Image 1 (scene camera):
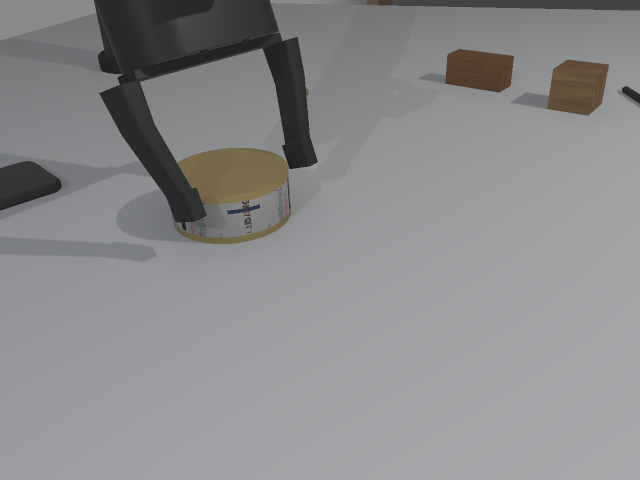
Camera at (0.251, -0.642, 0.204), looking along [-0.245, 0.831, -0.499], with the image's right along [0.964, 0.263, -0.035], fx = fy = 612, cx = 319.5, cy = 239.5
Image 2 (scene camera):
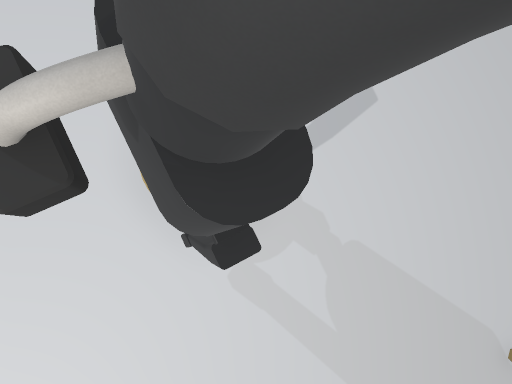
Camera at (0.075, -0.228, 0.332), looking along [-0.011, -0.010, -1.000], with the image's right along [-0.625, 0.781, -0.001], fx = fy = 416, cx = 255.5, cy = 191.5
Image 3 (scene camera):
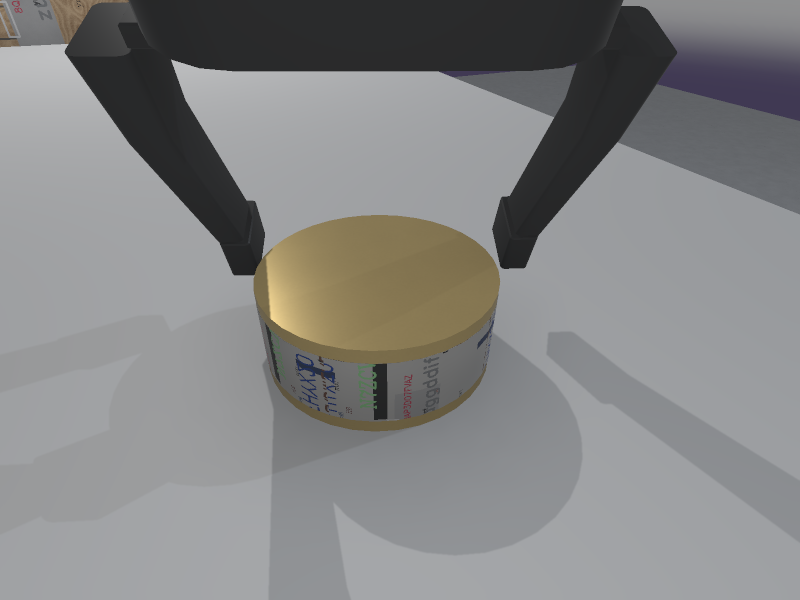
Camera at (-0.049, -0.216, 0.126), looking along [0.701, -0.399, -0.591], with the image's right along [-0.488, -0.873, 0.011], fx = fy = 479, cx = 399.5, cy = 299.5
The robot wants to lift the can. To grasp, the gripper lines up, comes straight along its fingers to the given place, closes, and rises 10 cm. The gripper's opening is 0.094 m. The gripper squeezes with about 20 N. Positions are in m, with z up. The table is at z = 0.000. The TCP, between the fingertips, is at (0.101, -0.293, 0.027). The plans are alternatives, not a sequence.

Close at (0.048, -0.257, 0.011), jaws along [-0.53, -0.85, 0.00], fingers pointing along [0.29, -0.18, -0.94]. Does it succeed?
No

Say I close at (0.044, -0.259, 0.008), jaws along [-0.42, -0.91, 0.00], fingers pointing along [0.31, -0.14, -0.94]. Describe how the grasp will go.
It slips out as the fingers close.

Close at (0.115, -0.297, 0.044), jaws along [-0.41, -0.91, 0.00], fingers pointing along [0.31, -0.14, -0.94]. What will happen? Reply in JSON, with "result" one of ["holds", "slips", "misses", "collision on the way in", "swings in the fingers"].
{"result": "misses"}

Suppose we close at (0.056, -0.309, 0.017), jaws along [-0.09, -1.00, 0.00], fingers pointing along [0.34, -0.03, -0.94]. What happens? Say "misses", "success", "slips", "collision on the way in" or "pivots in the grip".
collision on the way in

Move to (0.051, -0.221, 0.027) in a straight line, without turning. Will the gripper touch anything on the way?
Yes

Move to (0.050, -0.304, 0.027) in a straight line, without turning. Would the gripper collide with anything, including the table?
Yes.

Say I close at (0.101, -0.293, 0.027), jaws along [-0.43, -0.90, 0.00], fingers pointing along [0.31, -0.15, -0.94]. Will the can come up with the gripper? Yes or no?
Yes

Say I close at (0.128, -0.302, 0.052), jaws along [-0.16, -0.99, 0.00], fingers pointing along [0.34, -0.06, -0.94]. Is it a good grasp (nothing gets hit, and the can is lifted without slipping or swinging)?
No

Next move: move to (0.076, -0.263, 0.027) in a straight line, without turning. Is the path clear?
No.

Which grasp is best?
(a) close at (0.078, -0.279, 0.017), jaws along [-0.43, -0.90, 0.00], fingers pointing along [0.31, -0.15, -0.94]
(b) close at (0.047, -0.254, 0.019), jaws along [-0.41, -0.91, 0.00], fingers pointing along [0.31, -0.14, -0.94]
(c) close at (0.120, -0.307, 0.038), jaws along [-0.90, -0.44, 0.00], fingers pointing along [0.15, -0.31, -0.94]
(a)

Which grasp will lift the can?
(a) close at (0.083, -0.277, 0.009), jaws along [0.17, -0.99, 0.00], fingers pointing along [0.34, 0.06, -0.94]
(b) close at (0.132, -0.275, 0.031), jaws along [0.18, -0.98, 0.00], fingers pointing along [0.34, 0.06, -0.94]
(a)
